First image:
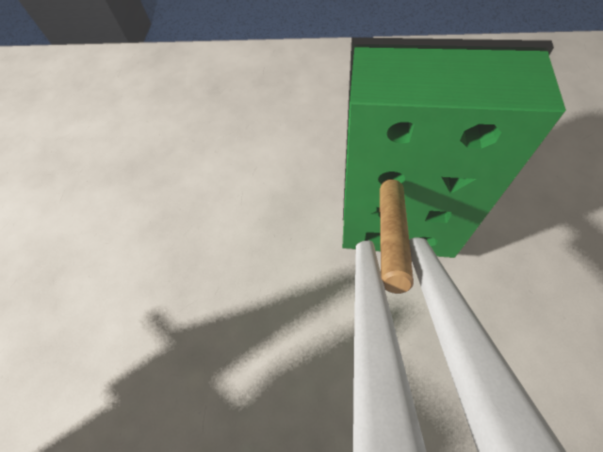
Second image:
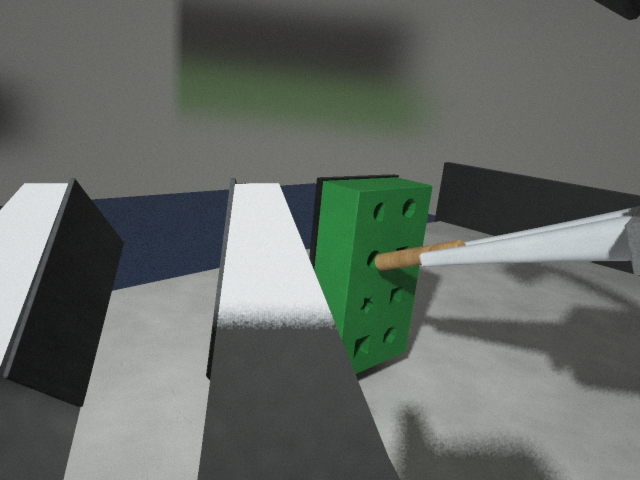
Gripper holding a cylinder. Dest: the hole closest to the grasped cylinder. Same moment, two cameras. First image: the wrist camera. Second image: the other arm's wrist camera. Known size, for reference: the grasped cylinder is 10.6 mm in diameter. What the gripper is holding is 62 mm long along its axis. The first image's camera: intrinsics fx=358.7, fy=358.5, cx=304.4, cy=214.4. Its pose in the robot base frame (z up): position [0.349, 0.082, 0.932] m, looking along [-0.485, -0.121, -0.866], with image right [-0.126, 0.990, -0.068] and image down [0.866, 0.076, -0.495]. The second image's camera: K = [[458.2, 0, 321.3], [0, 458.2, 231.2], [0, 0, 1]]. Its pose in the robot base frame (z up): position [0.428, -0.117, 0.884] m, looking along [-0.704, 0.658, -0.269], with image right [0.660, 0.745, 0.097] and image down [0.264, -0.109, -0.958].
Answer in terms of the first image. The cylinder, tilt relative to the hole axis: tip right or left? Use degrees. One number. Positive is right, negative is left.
-2

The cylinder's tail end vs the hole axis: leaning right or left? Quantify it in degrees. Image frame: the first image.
right, 2 degrees

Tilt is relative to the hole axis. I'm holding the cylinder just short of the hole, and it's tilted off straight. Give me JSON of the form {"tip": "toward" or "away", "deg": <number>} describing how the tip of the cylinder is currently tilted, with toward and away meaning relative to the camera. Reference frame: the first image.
{"tip": "away", "deg": 25}
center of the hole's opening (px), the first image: (391, 179)
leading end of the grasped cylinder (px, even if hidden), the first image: (391, 188)
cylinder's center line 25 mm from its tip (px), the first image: (393, 219)
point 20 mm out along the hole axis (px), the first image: (391, 216)
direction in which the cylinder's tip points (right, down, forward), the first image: [0.17, -0.57, 0.80]
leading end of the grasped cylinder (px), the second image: (379, 262)
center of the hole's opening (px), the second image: (373, 259)
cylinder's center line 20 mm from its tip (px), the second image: (403, 258)
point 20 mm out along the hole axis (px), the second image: (397, 269)
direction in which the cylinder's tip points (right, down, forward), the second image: [-0.62, 0.17, 0.77]
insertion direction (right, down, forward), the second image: [-0.66, -0.26, 0.70]
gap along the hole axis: 5 mm
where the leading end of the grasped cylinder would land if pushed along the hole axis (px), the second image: (374, 260)
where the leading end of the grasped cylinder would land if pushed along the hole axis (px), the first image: (391, 179)

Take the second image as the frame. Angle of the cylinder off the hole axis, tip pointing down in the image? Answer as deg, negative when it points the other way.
22

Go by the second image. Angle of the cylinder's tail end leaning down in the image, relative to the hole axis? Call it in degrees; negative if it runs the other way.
-22

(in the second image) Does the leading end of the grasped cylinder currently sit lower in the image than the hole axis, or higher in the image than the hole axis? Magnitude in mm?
0 mm
